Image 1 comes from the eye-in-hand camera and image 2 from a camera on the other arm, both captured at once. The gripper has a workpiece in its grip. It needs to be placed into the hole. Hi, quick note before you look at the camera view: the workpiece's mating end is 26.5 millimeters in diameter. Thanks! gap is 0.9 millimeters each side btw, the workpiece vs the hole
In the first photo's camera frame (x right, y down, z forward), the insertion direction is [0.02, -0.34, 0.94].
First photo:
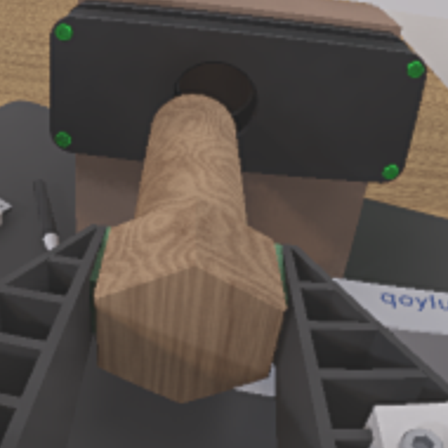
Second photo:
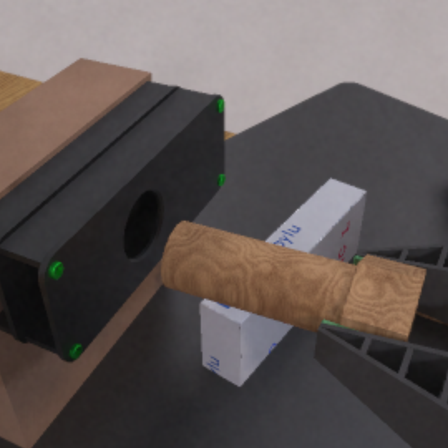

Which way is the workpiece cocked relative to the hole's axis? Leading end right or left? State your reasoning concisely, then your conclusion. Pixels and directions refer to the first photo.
Leading end at x=193, y=134
50 mm back along its center line: x=190, y=224
If it were straight, that would be at x=180, y=223
The difference has a component of 10.0 px right
At about 4.25 px/mm, that's 10.0 / 4.25 = 2.4 mm
Its back end leans asin(2.4 / 50) = 3° that way, so its leading end points left
Answer: Left
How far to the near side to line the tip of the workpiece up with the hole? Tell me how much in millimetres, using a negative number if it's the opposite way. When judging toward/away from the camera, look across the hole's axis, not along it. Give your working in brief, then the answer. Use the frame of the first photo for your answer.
The first photo: leading end at x=193, y=134, hole at x=214, y=103
The second photo: leading end at x=177, y=254, hole at x=144, y=225
Let g be the gap along the axis, d the offset away from the first photo's camera, and s the offset to the right in the first photo
s ≈ -5.7 mm
In the first photo it looks 10.1 mm out along the axis: 0.38 g + 0.93 d + 0.04 s = 10.1
In the second photo it looks 15.1 mm out along the axis: 0.89 g + 0.31 d + 0.33 s = 15.1
Solving: g = 17.7 mm, d = 3.9 mm
Answer: 3.9
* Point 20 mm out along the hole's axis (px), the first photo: x=212, y=127
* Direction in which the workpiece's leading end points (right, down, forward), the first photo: [-0.03, -0.34, 0.94]
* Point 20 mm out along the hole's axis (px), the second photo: x=189, y=239
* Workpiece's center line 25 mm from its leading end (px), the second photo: x=237, y=271
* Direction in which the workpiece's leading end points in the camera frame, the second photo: [-0.91, -0.25, 0.34]
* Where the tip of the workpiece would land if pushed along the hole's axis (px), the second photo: x=137, y=241
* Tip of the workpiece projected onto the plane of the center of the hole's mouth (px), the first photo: x=196, y=112
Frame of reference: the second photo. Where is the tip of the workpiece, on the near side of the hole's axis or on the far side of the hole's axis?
Near side
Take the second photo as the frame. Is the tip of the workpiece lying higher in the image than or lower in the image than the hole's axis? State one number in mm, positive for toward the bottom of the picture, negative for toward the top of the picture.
6.8
